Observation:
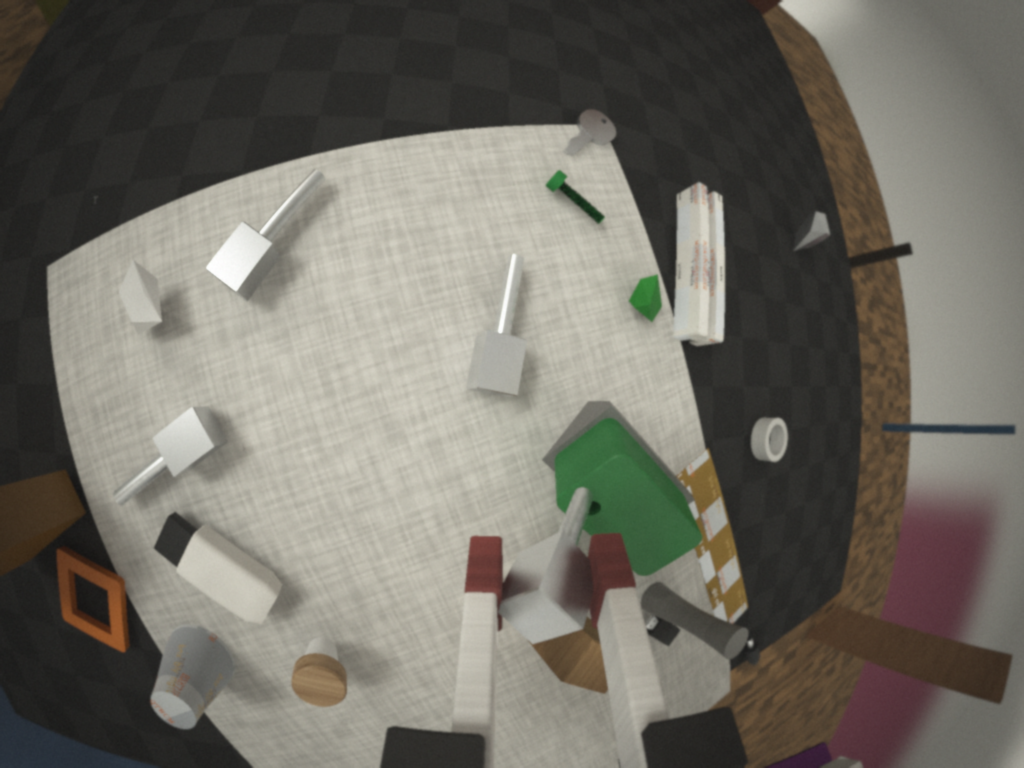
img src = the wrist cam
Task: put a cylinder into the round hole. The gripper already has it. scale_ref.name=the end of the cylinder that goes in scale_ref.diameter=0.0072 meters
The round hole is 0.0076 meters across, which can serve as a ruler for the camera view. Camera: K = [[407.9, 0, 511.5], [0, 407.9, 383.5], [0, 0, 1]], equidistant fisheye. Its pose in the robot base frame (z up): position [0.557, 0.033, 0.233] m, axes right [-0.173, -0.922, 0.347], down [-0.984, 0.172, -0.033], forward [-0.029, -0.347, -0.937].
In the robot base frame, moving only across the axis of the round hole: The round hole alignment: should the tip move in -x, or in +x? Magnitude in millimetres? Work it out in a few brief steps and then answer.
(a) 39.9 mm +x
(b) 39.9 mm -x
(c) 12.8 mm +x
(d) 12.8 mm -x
Move right ≈ 2.5 mm, along [0.00, -0.88, 0.47]
Move away from the camera ≈ 13.6 mm, along [-0.94, -0.16, -0.29]
x: 2.5 × 0.0 + 13.6 × -0.94 = -12.8 mm
Final answer: d

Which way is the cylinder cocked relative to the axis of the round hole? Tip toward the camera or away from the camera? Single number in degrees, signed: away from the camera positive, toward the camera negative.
+8

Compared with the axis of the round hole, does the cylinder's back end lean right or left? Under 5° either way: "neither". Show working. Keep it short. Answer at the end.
Tip at (583, 495)
50 mm back along its center line: (546, 591)
If it were straight, that would be at (596, 605)
The difference has a component of 47.2 px left
At about 3.71 px/mm, that's 47.2 / 3.71 = 12.7 mm
Its back end leans asin(12.7 / 50) = 15° that way, so its tip points right
Final answer: Left

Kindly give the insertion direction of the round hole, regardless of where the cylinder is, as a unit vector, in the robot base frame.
[0.33, -0.44, -0.83]

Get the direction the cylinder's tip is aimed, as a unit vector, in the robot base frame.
[0.20, -0.67, -0.71]

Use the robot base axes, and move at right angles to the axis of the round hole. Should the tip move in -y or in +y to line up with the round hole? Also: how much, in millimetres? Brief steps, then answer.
Move right ≈ 2.5 mm, along [0.00, -0.88, 0.47]
Move away from the camera ≈ 13.6 mm, along [-0.94, -0.16, -0.29]
y: 2.5 × -0.88 + 13.6 × -0.16 = -4.4 mm
Final answer: 4.4 mm -y

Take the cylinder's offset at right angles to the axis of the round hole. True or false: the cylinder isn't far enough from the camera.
True

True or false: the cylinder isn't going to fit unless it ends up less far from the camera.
False

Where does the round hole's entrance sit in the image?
(591, 508)

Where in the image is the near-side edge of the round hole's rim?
(590, 501)

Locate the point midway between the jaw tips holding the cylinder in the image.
(545, 558)

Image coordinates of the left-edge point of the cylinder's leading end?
(573, 496)

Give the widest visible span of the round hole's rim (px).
19

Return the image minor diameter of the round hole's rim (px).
14

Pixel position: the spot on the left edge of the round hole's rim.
(582, 509)

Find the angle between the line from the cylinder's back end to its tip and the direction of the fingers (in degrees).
20

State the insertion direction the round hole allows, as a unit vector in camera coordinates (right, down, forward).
[0.06, -0.38, 0.92]

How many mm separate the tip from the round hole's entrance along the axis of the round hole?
8.3 mm

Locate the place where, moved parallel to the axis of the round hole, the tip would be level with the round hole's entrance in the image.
(581, 482)

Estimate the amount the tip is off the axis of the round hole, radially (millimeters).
13.8
